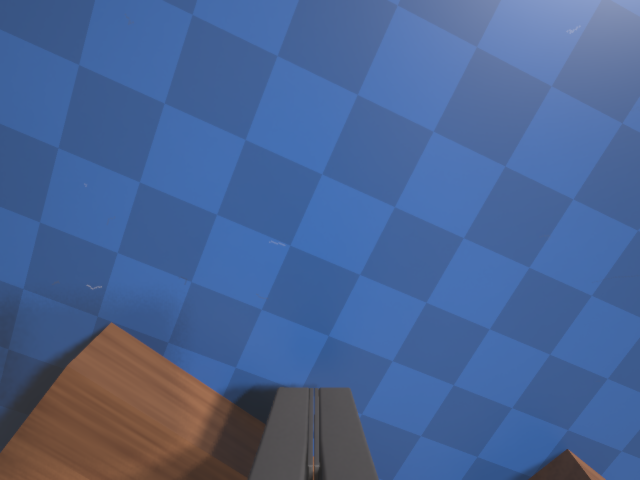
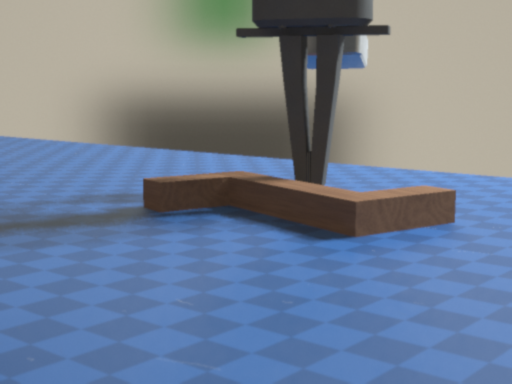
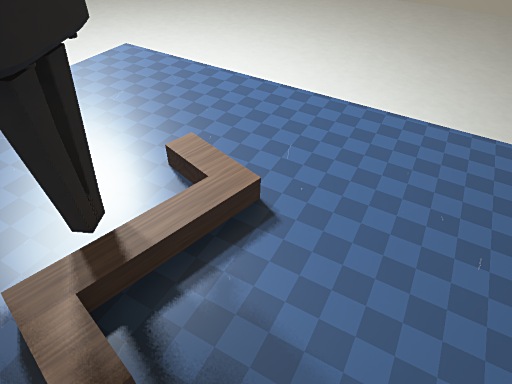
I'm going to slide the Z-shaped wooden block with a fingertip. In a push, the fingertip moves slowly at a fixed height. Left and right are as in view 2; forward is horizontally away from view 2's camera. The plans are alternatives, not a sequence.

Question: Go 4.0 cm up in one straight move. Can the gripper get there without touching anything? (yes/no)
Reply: yes

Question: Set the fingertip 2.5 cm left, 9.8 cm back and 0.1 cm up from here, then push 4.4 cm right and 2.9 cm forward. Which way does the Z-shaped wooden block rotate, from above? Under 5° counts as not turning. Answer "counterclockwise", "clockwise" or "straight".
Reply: counterclockwise

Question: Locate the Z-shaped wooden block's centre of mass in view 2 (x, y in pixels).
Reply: (290, 199)

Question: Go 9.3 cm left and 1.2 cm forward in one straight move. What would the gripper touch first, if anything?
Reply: The Z-shaped wooden block

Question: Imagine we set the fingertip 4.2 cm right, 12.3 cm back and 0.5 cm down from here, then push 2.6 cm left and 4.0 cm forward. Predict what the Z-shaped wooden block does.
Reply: It slides along with almost no turn.

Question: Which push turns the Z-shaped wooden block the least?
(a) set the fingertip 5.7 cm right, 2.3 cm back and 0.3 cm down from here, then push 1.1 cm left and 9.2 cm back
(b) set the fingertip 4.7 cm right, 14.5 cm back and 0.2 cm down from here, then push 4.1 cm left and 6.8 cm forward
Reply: (b)
